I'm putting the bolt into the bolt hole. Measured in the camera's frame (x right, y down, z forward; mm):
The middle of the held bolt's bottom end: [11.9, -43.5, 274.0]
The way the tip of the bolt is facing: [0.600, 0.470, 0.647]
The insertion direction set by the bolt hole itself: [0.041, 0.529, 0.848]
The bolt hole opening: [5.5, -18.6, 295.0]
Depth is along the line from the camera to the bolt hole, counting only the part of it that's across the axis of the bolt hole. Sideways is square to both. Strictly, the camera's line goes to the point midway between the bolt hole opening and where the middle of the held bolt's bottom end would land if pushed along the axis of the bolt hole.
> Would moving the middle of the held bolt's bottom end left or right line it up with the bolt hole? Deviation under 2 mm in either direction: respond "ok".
Left

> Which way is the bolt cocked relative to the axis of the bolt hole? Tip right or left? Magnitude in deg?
Right, 35 degrees

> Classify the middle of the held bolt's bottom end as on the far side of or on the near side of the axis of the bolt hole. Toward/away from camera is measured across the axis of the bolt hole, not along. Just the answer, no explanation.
Far side

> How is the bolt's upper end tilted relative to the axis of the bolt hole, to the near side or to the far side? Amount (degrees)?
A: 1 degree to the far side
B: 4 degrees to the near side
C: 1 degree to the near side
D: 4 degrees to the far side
D
